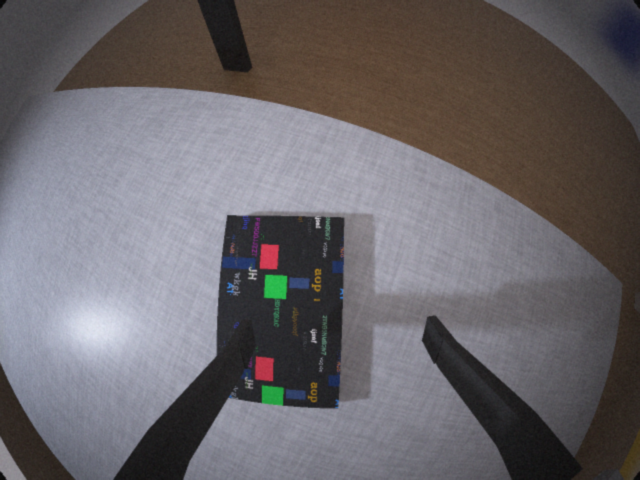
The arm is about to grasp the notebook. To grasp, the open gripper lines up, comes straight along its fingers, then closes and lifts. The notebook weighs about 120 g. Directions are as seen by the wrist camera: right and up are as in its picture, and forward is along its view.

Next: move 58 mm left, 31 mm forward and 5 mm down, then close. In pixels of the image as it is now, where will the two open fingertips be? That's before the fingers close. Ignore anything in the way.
(194, 317) and (328, 324)

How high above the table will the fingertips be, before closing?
6 mm

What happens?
A finger hits the notebook on the way in.

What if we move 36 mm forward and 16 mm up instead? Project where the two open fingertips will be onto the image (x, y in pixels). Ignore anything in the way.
(265, 294) and (406, 292)

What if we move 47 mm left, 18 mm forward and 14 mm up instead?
(197, 299) and (346, 304)

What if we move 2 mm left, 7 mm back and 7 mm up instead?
(247, 325) and (427, 322)

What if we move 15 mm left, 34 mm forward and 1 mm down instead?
(245, 315) and (387, 315)

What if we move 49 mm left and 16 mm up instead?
(181, 301) and (346, 308)
